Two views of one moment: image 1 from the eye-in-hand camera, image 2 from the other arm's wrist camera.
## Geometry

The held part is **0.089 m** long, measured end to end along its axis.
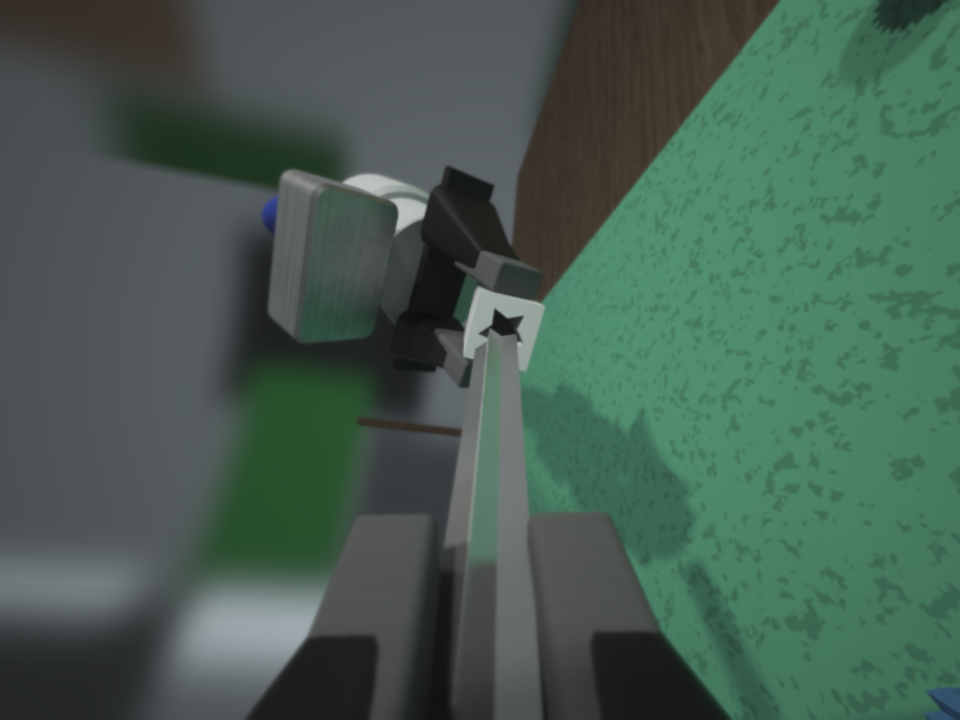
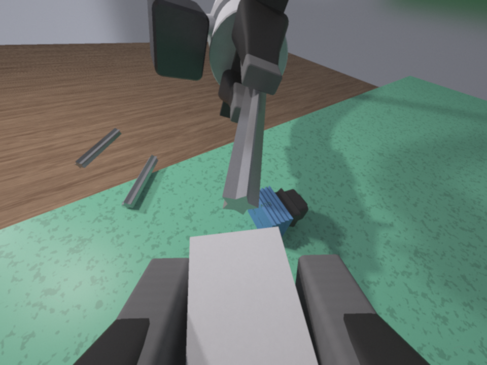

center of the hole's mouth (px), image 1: (503, 332)
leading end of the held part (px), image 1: (498, 347)
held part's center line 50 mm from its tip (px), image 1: (493, 479)
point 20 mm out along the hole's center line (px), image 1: (511, 345)
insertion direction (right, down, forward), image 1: [-0.03, -0.26, 0.97]
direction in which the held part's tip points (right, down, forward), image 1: [0.06, -0.48, 0.87]
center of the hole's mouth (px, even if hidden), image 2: (234, 246)
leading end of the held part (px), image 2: (238, 205)
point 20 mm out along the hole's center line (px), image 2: (227, 192)
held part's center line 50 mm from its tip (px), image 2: (251, 118)
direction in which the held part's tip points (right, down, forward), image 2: [-0.11, 0.79, -0.60]
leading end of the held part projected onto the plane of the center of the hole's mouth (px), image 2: (244, 242)
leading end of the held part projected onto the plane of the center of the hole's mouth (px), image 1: (495, 338)
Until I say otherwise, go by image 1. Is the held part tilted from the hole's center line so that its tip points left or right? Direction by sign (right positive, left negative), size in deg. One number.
5.4
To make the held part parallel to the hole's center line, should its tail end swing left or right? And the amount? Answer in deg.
right, 5.4°
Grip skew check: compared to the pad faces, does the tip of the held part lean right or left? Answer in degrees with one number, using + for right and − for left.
3.8
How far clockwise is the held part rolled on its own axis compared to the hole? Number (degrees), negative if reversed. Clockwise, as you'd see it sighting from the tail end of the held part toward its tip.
-0.9
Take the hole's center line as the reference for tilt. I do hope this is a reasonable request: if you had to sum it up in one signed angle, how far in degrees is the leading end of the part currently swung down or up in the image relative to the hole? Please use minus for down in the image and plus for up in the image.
+13.9°
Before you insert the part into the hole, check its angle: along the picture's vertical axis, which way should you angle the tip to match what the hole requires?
Down
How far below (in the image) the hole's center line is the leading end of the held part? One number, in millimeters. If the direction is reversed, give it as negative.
2.2
